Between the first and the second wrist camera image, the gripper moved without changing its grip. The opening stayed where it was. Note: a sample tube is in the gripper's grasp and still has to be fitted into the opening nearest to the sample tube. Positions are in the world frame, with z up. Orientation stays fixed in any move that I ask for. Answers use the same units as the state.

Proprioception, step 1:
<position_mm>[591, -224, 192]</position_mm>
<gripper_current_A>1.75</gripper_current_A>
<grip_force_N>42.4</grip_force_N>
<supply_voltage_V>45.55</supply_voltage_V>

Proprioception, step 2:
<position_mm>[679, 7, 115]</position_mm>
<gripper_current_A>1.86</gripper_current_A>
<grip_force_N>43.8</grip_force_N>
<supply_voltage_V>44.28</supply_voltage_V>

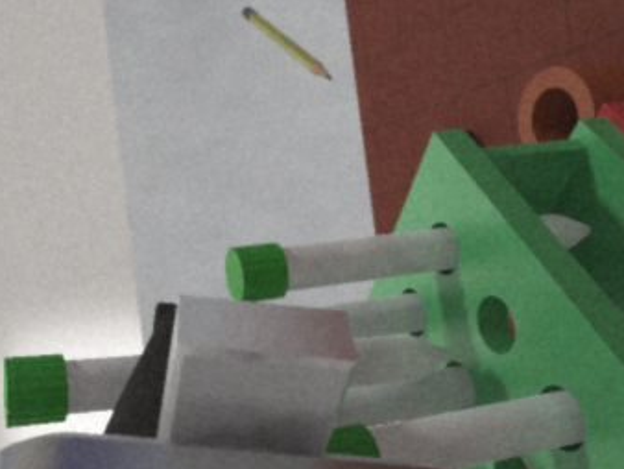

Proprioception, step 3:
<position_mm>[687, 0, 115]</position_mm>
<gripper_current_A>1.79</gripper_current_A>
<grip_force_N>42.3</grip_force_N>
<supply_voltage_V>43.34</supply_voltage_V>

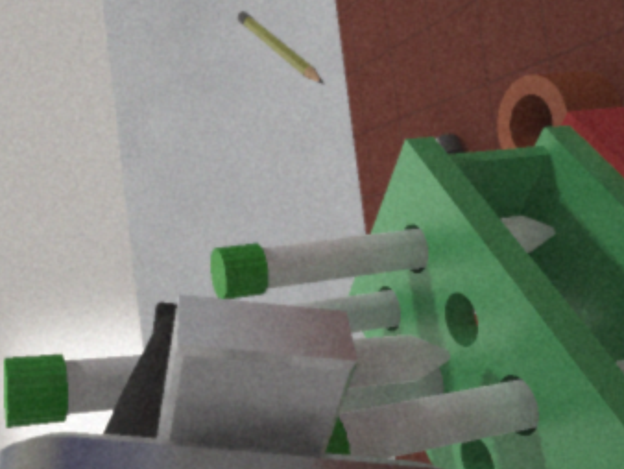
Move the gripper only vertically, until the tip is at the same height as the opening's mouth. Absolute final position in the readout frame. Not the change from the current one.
[687, 0, 107]
